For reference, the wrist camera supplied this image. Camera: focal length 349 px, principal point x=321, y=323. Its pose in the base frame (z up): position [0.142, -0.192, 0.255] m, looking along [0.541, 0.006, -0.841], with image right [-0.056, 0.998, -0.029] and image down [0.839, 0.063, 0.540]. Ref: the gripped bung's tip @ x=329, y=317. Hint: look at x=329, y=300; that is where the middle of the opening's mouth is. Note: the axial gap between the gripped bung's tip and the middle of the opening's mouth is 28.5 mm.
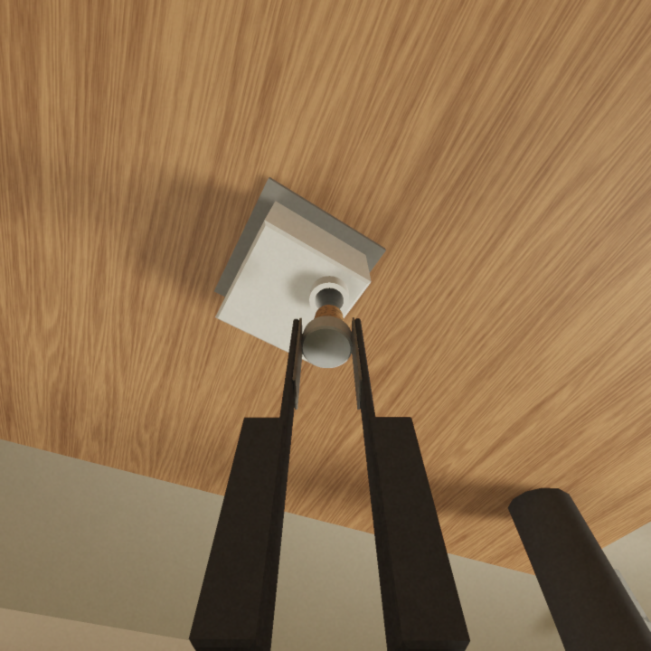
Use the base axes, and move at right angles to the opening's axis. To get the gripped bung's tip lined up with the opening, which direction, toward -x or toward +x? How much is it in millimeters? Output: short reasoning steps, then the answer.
Move to the right ≈ -0.1 mm, along [-0.05, 1.00, 0.00]
Move away from the viewer ≈ 5.4 mm, along [1.00, 0.05, 0.00]
x: -0.1 × -0.05 + 5.4 × 1.0 = 5.4 mm
=> 5.4 mm +x

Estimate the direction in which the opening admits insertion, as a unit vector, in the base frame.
[0.00, 0.00, -1.00]

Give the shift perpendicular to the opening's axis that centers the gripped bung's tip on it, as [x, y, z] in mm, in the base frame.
[5.4, 0.1, 0.0]

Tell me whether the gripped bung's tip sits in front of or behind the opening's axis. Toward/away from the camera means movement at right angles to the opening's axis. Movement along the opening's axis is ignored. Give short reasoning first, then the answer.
Tip at x=329, y=317, opening at x=329, y=300
Gap along the axis ≈ 28.5 mm
Pushed straight in, it lands at x=329, y=293
Its miss has a component of 7.6 px toward the viewer
Scale that way ≈ 1.41 px/mm
Offset = 7.6 / 1.41 = 5.4 mm
=> in front

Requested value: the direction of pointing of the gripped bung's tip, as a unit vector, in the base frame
[0.02, 0.03, -1.00]

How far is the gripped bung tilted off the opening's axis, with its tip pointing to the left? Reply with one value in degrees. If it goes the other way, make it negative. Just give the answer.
-2

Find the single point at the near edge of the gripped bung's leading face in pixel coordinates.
x=329, y=304

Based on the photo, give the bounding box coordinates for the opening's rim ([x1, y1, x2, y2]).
[314, 287, 343, 313]

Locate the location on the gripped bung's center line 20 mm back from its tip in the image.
x=327, y=337

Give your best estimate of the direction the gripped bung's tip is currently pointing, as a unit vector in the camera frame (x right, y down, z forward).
[0.06, -0.52, 0.85]
